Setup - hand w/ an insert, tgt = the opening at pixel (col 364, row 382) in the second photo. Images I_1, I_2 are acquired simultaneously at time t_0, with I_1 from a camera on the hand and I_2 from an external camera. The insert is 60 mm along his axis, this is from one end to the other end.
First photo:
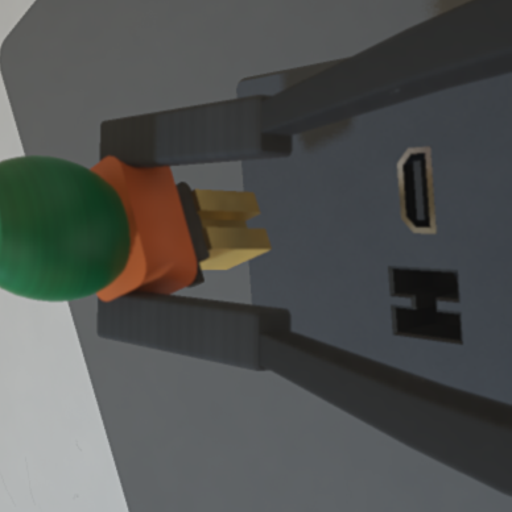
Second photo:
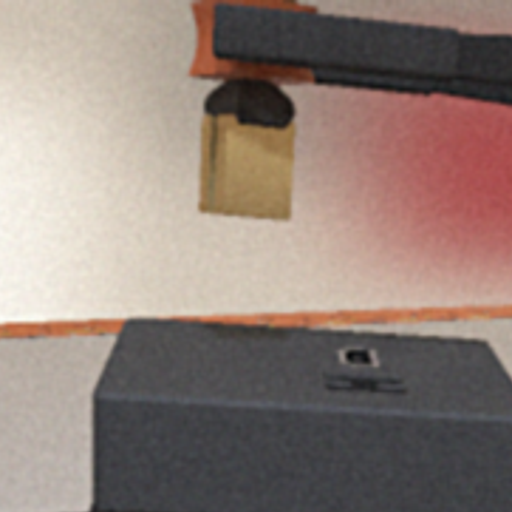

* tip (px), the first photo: (242, 231)
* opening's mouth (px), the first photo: (423, 303)
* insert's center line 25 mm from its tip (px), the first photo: (144, 229)
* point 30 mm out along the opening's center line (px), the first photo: (314, 326)
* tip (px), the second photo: (244, 217)
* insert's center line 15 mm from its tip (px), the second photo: (248, 124)
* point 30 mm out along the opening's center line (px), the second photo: (375, 198)
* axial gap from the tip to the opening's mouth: 23.7 mm
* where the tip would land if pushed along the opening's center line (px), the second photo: (240, 356)
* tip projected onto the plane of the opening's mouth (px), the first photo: (323, 220)
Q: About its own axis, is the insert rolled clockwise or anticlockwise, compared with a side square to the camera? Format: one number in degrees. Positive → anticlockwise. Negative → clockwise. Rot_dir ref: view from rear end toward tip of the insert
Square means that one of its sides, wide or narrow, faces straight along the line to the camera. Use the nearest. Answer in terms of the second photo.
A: +22
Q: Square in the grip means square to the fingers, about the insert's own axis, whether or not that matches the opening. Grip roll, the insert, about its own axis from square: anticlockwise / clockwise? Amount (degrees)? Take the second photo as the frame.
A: anticlockwise, 22 degrees
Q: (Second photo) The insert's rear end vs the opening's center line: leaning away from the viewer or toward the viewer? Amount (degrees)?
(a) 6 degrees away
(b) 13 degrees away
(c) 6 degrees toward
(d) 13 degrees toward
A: a
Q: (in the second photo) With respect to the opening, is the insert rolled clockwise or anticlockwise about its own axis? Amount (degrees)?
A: anticlockwise, 22 degrees
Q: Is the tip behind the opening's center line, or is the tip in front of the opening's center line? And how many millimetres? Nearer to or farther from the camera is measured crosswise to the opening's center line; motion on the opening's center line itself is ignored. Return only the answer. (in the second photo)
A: behind, 15.1 mm
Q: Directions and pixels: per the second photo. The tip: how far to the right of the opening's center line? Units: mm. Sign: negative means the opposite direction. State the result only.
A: -21.5
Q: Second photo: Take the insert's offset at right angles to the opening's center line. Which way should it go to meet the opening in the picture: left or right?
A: Right
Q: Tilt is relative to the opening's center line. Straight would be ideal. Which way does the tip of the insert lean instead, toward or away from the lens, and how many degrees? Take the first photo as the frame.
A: Away from the lens, 2°
